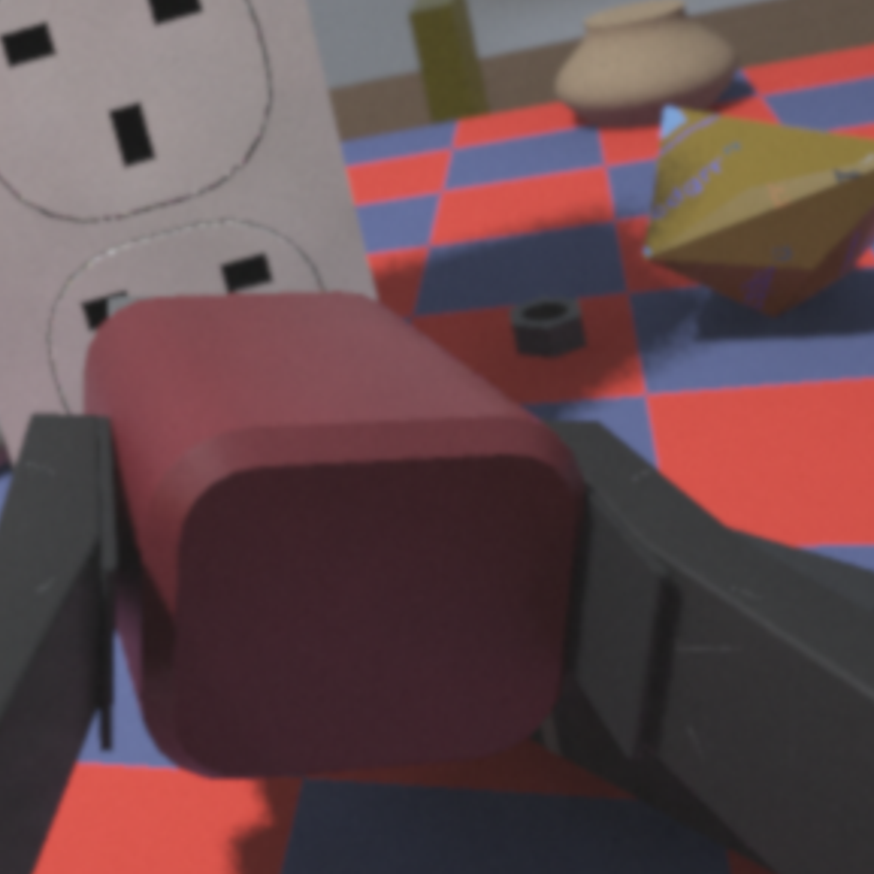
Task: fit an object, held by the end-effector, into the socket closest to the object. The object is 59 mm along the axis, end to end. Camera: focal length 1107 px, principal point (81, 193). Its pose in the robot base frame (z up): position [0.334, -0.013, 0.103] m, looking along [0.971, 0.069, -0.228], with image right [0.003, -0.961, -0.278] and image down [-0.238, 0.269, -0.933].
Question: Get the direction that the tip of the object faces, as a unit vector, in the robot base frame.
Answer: [0.99, 0.14, 0.00]
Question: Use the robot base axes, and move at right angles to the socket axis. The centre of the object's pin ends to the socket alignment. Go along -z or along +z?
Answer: -z
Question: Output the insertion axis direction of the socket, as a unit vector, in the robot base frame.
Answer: [1.00, 0.00, 0.00]
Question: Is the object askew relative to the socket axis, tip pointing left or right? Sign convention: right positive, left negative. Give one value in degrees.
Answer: -8
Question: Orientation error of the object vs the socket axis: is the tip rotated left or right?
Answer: left
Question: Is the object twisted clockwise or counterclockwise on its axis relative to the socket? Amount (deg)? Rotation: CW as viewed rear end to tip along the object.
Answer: 17° clockwise
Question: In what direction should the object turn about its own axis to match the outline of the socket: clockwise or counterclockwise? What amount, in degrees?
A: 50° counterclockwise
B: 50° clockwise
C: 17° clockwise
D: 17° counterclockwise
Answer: D
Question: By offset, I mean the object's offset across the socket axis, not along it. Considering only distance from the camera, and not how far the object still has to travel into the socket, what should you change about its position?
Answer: Move it farther from the camera
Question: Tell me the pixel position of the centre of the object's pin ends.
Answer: (208, 374)
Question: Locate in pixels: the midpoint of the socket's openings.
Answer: (192, 348)
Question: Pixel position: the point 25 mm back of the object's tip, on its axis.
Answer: (261, 450)
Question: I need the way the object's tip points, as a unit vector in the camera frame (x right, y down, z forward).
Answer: [-0.13, -0.20, 0.97]
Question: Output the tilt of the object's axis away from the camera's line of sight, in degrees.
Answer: 25
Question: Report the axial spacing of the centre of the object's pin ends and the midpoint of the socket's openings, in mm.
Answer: 19.5
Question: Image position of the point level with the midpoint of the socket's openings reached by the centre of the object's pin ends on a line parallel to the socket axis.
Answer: (195, 323)
